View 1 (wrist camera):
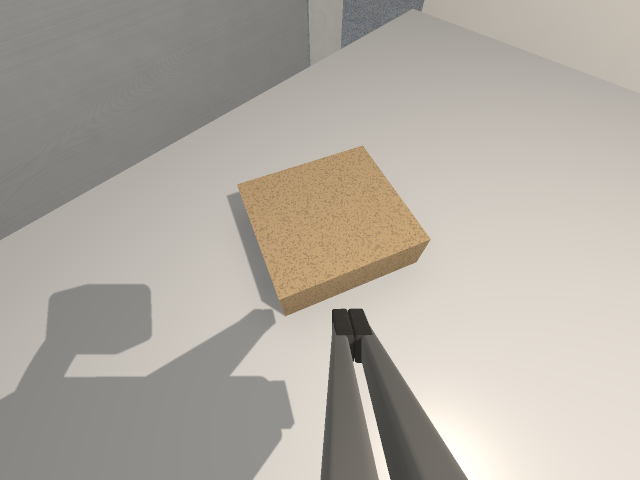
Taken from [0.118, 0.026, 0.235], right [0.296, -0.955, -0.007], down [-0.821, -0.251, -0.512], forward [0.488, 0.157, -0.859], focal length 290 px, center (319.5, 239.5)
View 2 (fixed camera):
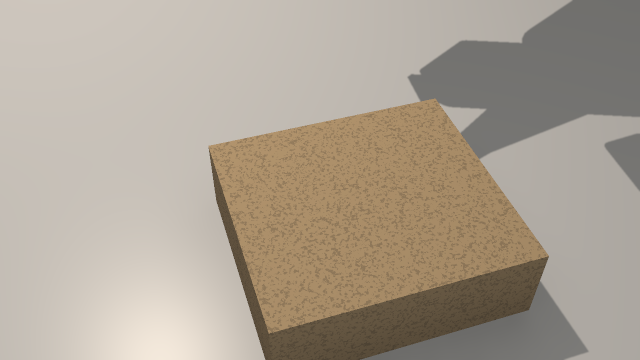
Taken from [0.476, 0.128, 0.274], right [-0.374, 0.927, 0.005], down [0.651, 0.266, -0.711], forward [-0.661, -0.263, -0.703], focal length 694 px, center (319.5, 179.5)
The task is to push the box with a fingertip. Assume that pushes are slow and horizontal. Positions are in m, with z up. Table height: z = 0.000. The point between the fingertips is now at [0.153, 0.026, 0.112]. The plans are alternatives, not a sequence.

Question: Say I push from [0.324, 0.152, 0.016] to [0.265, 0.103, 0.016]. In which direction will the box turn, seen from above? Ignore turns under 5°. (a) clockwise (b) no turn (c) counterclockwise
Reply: c

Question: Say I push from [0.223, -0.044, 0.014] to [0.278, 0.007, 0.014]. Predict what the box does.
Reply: It slides, and turns counterclockwise by about 20° (seen from above).

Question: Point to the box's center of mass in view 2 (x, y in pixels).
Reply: [363, 225]
